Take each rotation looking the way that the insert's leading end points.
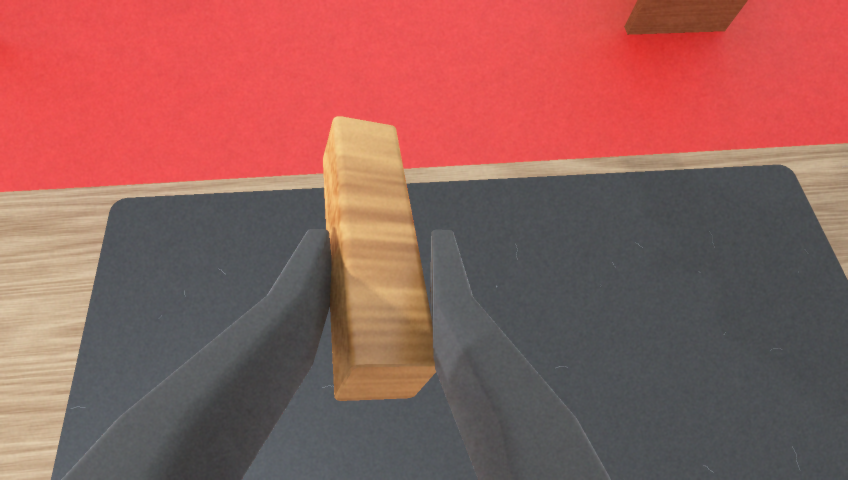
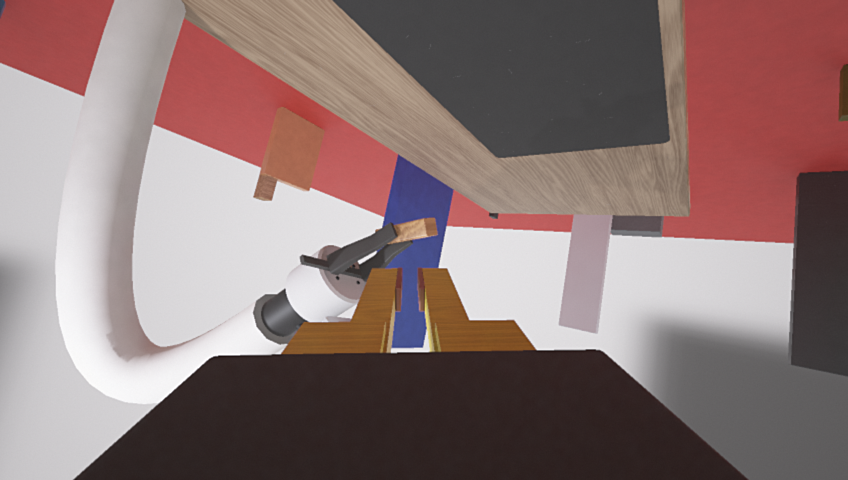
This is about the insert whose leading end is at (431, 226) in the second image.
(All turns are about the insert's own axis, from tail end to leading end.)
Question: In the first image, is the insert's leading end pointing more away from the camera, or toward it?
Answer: Away

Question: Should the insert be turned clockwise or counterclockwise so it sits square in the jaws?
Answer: Counterclockwise
